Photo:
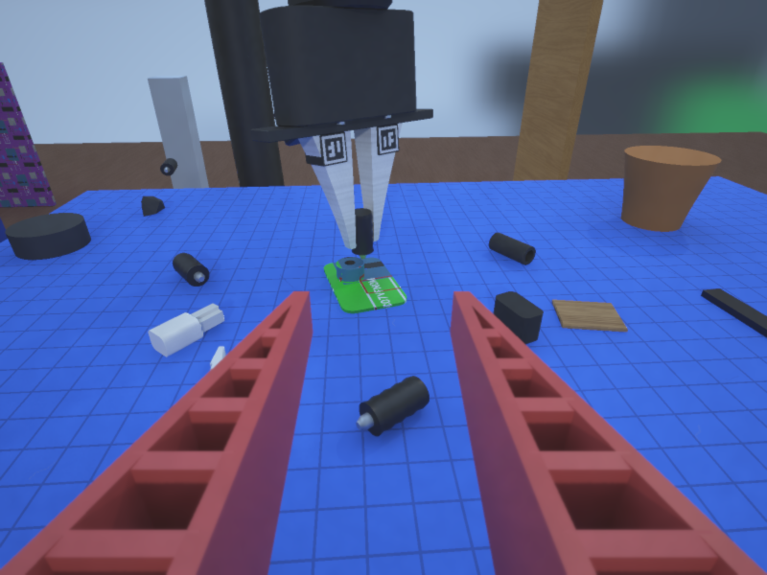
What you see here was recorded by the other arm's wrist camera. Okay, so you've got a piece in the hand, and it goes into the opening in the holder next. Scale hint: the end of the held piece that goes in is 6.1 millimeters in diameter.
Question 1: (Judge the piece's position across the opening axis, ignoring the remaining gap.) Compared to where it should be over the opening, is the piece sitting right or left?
right

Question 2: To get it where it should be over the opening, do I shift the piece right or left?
left

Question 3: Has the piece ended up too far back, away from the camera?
Yes

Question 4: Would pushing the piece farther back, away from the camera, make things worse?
Yes
